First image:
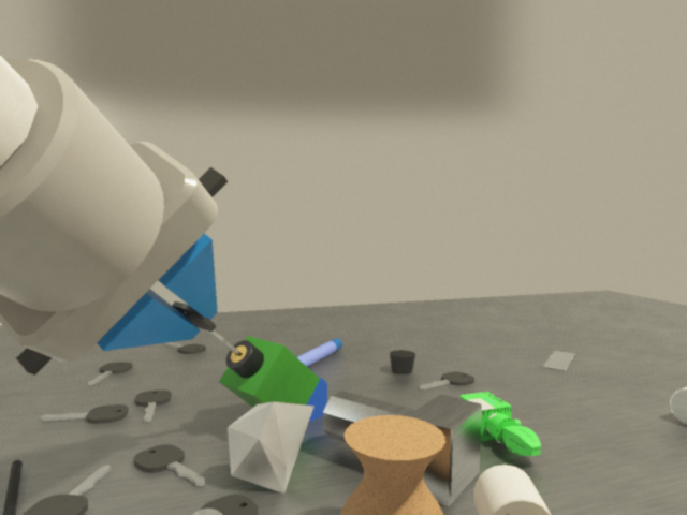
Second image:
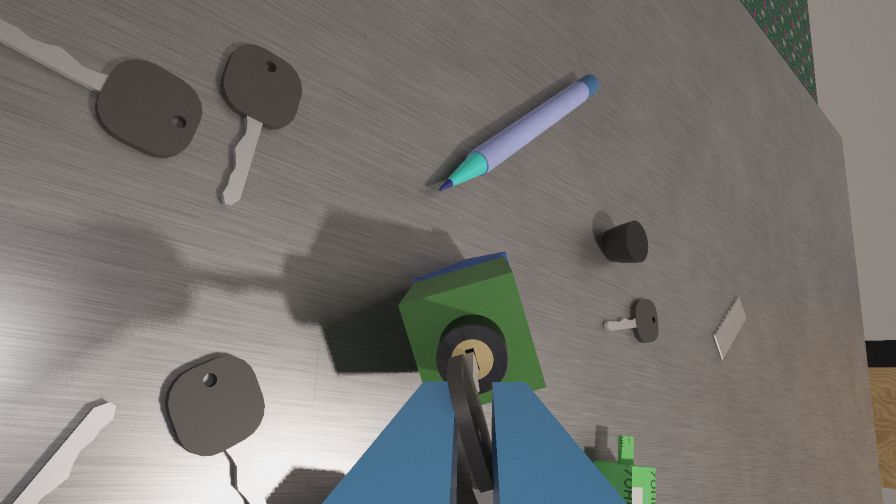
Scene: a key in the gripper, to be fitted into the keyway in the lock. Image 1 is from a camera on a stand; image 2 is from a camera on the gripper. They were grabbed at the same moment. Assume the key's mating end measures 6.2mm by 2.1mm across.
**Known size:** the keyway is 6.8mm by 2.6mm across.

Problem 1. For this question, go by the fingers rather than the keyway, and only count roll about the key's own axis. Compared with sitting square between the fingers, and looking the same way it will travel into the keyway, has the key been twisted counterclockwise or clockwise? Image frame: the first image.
counterclockwise
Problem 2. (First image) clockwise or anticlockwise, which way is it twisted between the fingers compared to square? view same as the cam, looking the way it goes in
anticlockwise
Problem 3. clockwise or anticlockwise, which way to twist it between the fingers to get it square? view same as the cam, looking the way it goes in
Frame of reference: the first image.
clockwise
